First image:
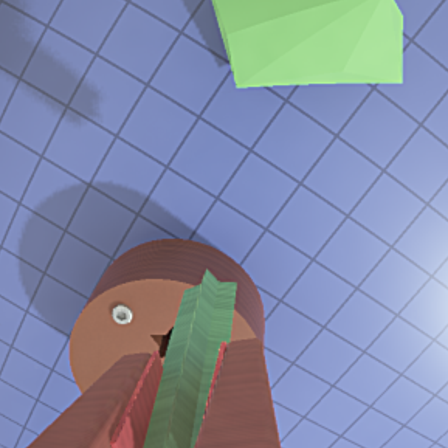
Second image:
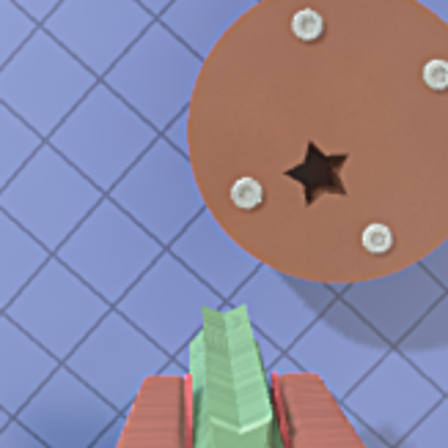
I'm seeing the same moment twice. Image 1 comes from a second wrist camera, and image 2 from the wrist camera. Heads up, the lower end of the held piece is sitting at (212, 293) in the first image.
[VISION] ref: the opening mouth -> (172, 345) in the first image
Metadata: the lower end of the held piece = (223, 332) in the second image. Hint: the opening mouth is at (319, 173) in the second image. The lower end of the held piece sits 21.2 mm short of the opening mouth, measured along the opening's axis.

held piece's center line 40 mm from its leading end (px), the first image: (190, 410)
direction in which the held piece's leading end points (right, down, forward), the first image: [-0.04, -0.50, 0.87]
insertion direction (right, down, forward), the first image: [-0.04, -0.50, 0.87]
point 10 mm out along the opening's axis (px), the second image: (326, 179)
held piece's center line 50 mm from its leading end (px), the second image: (238, 439)
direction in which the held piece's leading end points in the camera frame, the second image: [-0.08, -0.23, 0.97]
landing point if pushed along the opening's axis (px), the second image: (220, 303)
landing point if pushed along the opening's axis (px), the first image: (220, 254)
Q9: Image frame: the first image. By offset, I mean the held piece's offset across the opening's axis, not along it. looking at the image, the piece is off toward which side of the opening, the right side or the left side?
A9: the right side
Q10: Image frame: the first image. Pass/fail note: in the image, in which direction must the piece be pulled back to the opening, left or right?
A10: Left
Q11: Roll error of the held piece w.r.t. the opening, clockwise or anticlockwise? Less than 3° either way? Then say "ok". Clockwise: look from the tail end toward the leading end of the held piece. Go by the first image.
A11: anticlockwise
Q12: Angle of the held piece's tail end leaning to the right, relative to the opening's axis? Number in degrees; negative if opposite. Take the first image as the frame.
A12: 0
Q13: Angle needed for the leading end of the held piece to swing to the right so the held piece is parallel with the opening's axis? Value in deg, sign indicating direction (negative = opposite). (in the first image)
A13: 0
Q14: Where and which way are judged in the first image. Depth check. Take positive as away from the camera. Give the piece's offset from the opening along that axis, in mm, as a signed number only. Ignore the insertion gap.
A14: -30.2
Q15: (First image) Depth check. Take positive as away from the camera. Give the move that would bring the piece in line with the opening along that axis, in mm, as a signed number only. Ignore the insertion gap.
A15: +30.2
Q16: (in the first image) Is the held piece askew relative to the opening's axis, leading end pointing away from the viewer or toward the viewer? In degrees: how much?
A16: 0°
